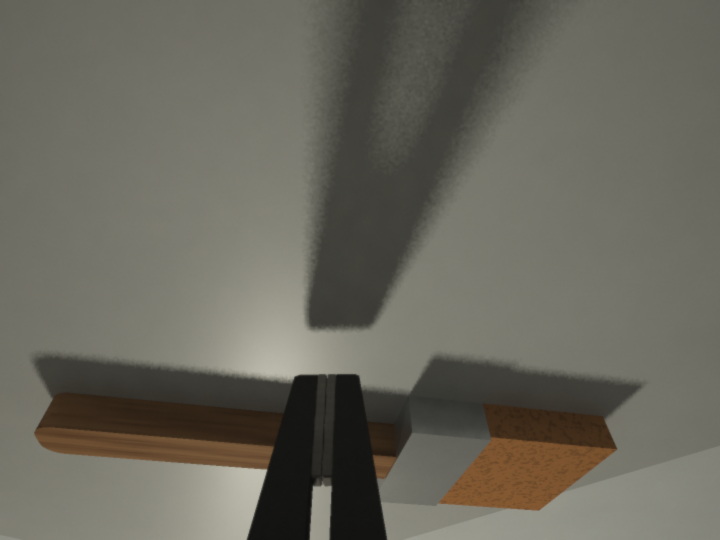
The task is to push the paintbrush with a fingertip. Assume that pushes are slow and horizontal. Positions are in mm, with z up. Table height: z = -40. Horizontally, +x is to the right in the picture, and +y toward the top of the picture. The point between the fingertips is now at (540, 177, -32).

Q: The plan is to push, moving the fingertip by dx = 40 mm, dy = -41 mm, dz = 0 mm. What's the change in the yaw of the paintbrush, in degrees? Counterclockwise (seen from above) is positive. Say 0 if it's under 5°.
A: -12
